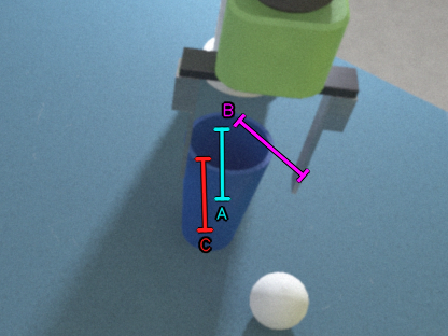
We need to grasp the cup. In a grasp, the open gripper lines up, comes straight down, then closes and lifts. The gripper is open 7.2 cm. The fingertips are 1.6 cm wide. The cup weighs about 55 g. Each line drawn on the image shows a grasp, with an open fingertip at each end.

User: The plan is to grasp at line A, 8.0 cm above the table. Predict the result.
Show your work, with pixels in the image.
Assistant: Open fingertips: [222, 198] and [221, 129]
Way in: clear.
The fingers overlap it by 2.1 cm from their tips.
Width at the pads: 6.2 cm
Once gripped, the pads press on it head-on.
Weight: about 55 g
Center of mass: [217, 191], 0.2 cm horizontally from the middle of where it's gripped
The pads can hold that.
Answer: It's held firmly, and lifts cleanly.
